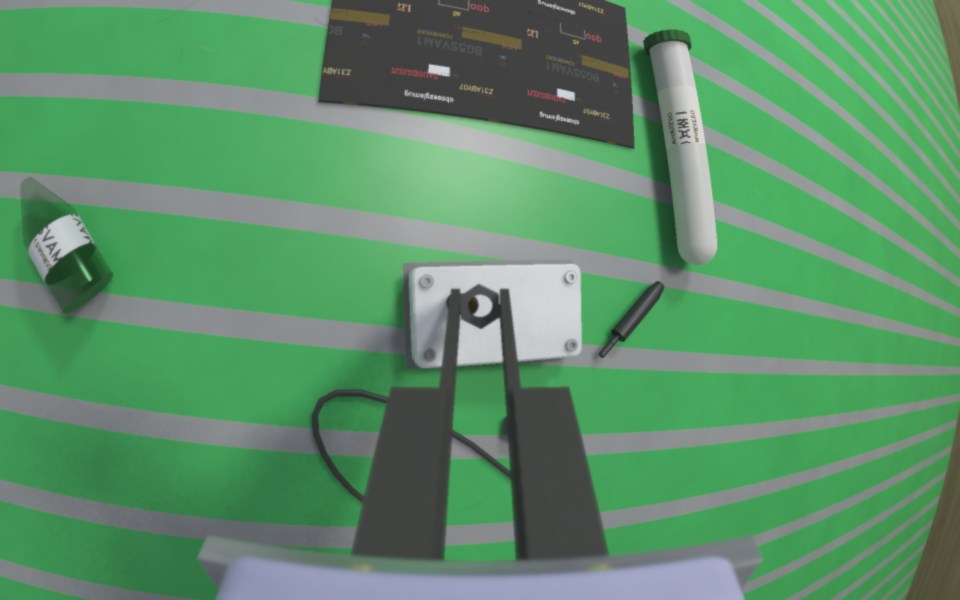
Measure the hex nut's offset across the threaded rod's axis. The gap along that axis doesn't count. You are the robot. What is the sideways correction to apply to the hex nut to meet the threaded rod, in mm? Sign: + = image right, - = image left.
-3 mm

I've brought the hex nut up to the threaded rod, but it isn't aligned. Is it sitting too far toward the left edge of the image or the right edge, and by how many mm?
The right edge, 3 mm

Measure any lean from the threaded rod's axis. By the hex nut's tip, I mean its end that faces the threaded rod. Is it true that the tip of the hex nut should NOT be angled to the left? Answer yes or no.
no

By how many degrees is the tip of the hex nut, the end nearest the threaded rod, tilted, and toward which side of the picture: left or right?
14° to the right

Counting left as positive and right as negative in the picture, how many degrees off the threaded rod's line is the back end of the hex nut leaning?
14°

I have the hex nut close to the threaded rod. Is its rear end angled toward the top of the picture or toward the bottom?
Bottom
